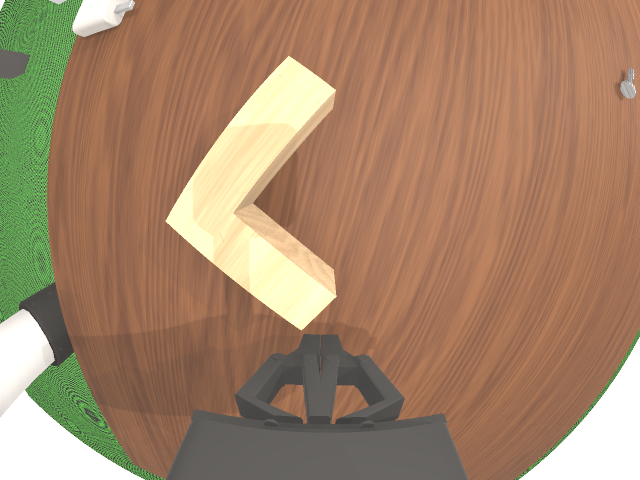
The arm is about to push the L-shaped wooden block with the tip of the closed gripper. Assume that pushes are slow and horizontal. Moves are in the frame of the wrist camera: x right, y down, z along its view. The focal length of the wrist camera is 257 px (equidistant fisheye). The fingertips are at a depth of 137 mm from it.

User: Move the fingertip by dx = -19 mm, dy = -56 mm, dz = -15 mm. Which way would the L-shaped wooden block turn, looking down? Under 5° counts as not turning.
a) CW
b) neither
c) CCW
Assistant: b
